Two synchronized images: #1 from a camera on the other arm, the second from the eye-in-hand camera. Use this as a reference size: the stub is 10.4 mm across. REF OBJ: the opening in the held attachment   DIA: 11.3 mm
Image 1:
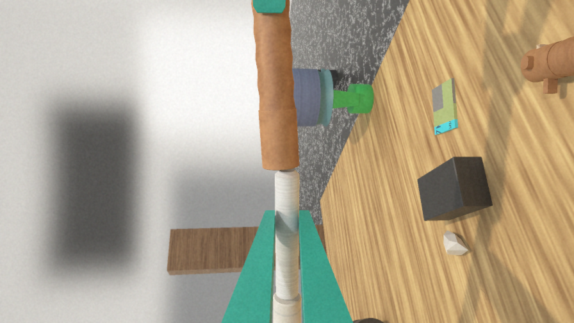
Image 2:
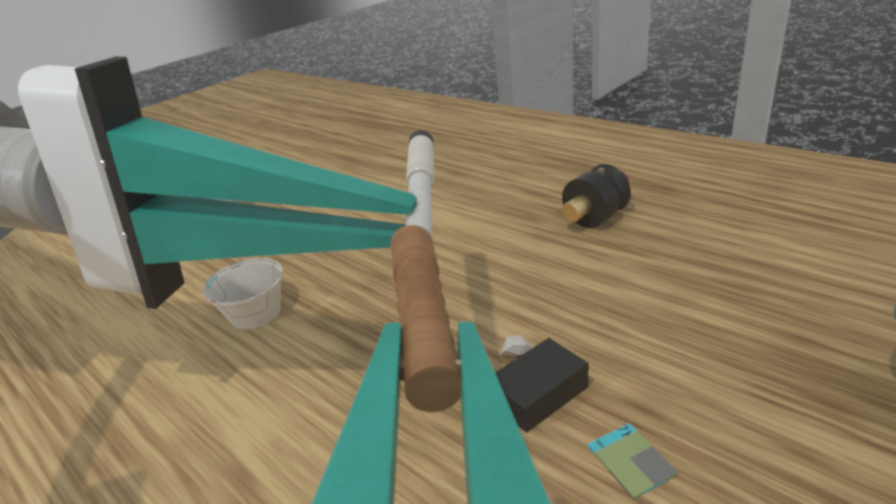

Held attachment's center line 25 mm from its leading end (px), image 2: (416, 276)
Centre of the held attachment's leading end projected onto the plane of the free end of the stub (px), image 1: (280, 171)
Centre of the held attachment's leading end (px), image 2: (411, 243)
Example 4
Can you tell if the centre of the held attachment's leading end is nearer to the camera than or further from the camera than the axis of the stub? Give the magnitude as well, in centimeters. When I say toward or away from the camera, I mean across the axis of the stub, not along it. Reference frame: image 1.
0.24 cm nearer
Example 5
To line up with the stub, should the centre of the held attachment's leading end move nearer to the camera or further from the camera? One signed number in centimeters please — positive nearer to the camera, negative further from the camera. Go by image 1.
-0.24
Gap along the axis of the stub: 0.24 cm
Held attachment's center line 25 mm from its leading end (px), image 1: (277, 105)
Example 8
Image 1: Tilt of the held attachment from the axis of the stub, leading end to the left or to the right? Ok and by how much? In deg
3° right
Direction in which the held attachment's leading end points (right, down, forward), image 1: [0.06, 0.98, 0.19]
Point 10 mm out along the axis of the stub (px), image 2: (418, 260)
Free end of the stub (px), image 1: (287, 170)
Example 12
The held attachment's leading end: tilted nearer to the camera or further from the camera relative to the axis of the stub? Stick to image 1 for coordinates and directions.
Nearer
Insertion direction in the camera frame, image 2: [-0.03, -0.50, 0.87]
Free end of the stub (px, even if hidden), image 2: (418, 246)
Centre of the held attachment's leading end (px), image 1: (280, 166)
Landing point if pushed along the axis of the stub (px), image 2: (411, 240)
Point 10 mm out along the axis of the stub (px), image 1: (287, 147)
